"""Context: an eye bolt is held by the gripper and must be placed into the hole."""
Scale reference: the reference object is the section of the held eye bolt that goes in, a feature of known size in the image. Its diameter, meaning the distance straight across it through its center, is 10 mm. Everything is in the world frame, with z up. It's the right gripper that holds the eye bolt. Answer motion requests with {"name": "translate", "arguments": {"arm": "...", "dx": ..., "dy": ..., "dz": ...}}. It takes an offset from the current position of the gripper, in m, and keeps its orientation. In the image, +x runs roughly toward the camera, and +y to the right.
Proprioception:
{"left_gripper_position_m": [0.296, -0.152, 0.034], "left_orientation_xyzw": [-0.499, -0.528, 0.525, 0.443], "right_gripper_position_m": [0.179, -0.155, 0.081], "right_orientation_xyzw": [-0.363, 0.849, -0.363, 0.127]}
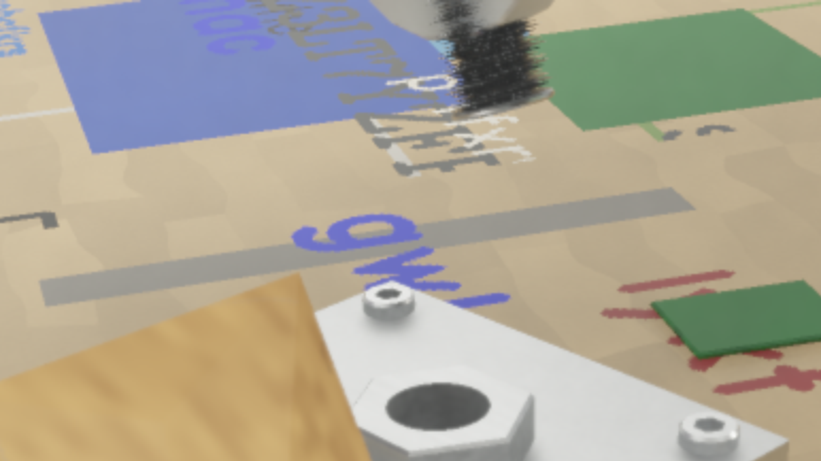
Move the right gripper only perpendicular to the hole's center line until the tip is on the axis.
{"name": "translate", "arguments": {"arm": "right", "dx": 0.007, "dy": -0.006, "dz": 0.000}}
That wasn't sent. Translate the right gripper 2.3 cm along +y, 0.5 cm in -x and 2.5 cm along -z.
{"name": "translate", "arguments": {"arm": "right", "dx": -0.005, "dy": 0.023, "dz": -0.025}}
